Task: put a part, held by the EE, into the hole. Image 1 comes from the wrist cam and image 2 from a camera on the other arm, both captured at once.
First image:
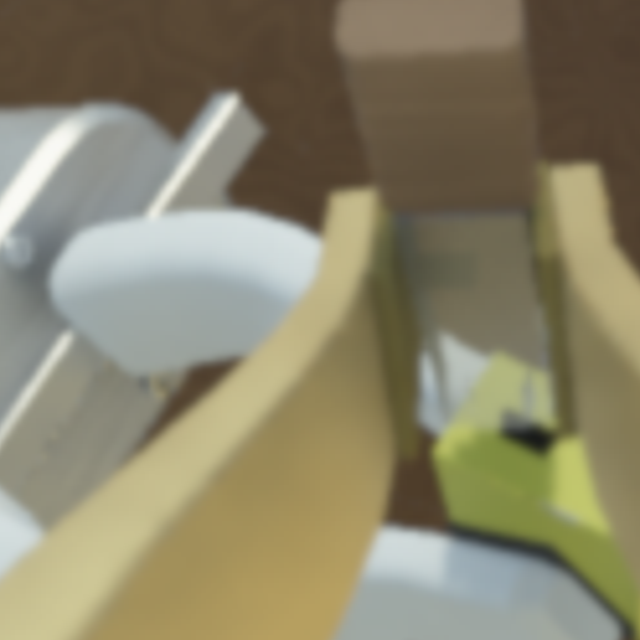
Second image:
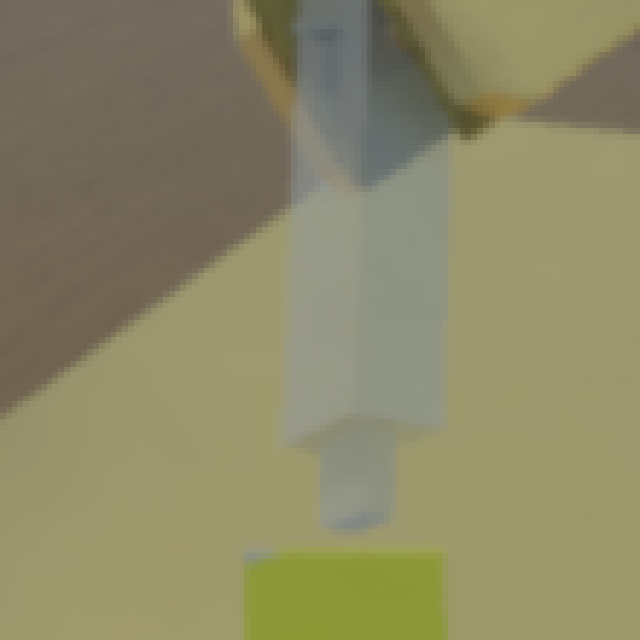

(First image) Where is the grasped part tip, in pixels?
(503, 416)
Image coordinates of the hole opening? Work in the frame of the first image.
(528, 433)
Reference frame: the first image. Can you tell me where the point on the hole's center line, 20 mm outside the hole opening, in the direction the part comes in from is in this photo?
(512, 335)
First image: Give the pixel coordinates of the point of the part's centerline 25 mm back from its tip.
(481, 296)
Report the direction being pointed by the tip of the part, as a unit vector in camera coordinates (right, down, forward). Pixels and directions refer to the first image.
[0.12, 0.39, 0.91]
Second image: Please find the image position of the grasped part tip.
(358, 523)
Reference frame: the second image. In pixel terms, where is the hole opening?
(352, 570)
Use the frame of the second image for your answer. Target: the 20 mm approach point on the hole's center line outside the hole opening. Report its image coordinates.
(352, 256)
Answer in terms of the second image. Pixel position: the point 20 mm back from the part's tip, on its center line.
(369, 209)
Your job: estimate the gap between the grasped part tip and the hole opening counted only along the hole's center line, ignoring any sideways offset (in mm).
2.5
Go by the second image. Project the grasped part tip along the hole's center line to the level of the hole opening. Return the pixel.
(358, 563)
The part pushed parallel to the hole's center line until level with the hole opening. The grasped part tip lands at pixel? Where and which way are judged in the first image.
(505, 427)
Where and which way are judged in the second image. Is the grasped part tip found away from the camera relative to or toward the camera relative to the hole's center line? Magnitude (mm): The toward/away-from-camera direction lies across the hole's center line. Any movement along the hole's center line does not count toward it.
2.2 mm toward
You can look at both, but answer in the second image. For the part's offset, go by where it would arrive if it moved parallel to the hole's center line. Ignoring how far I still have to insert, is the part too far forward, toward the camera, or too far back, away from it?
It's too far forward.
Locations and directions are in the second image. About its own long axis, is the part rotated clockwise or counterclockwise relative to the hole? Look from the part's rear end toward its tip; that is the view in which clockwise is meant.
counterclockwise
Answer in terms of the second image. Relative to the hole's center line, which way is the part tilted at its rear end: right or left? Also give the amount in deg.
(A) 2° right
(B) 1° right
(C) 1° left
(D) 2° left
A
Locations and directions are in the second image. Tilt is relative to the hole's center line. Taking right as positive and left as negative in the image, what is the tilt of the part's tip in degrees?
-2°
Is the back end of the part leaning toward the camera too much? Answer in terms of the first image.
Yes
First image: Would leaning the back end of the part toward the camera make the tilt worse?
Yes
